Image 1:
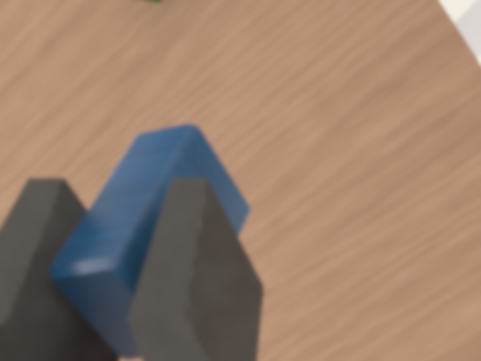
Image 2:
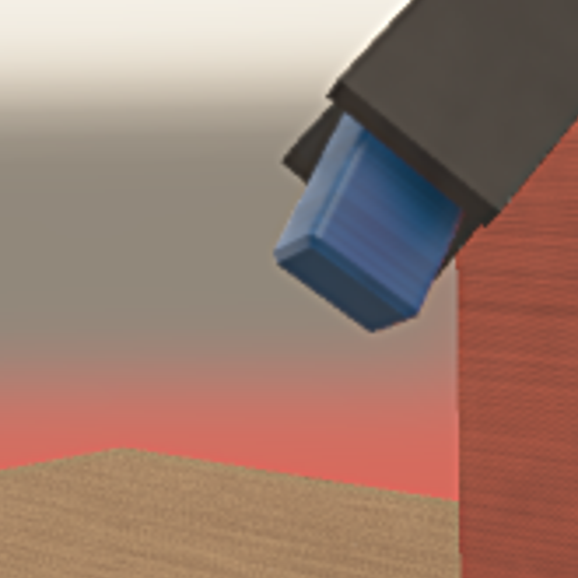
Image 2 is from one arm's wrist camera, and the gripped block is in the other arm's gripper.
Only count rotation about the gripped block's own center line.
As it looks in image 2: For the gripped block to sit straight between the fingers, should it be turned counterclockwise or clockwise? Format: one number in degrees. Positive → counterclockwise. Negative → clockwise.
14
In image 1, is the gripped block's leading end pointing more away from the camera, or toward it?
away
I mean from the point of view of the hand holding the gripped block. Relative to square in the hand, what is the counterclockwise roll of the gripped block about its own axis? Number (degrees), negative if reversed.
14
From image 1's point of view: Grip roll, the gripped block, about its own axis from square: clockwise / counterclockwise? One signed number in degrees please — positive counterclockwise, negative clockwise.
14
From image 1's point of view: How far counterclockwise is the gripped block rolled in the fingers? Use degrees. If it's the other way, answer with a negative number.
14
